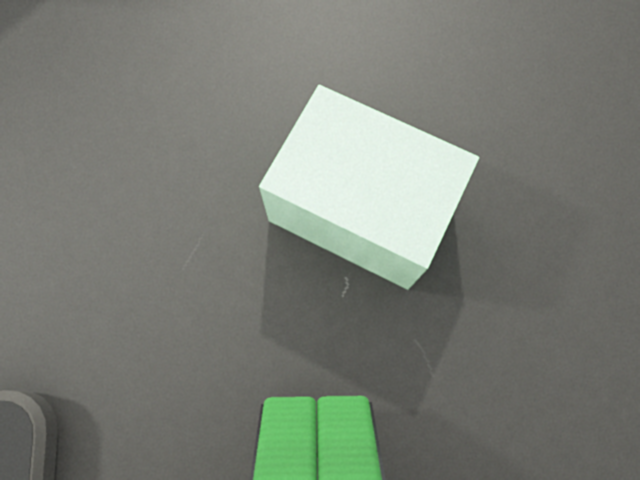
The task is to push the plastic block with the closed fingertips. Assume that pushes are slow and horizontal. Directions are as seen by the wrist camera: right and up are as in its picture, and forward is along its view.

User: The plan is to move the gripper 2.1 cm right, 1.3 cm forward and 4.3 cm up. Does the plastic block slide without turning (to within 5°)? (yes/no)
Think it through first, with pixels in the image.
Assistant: The push goes from (316, 423) to (406, 226).
In the image, it goes mostly up.
The center of mass is at (365, 191). Projected to the push's height, it's at (363, 198).
The push's line passes right of the center of mass.
Pushing up, right of the center of mass, turns it counterclockwise.
Answer: no

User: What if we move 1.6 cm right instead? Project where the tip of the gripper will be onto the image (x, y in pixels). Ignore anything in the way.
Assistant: (391, 423)

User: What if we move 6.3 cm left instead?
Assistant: (24, 423)

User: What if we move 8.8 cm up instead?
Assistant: (316, 14)

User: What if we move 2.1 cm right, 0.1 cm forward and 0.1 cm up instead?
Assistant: (413, 419)
